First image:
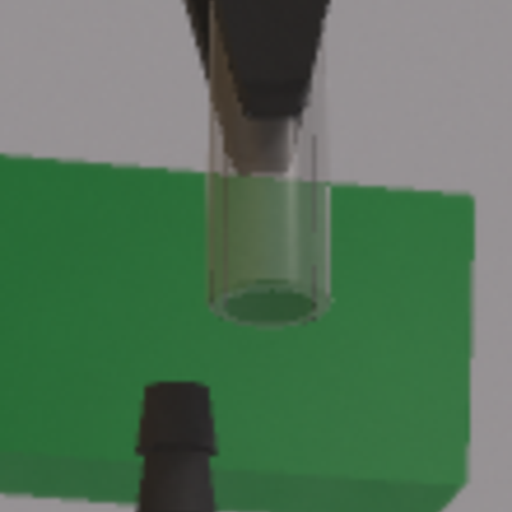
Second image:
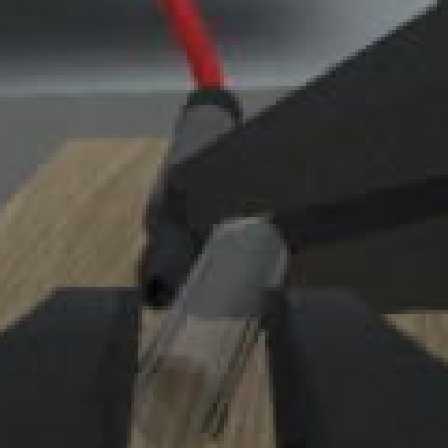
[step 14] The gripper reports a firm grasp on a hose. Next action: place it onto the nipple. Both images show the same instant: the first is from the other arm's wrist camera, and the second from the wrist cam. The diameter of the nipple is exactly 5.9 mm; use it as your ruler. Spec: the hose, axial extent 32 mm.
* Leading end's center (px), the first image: (269, 307)
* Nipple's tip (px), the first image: (177, 388)
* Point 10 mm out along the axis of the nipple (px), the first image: (177, 254)
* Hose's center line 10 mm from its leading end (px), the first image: (268, 173)
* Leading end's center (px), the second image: (247, 252)
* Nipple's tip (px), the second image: (156, 291)
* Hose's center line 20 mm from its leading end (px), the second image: (207, 338)
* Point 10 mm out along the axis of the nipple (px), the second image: (142, 333)
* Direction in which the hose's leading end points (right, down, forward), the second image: [0.22, -0.15, 0.96]
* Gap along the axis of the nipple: 3.4 mm
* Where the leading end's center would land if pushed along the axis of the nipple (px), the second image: (249, 240)
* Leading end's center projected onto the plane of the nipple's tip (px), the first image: (270, 355)

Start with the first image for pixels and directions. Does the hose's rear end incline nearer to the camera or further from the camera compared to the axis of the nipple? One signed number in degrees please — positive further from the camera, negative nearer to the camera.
7

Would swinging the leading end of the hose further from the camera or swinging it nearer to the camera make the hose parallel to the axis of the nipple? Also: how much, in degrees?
7° further

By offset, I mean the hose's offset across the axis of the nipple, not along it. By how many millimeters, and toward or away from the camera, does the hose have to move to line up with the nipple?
10.1 mm away from the camera.

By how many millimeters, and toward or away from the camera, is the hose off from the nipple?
10.1 mm toward the camera.

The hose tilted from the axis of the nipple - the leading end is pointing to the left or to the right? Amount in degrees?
0°
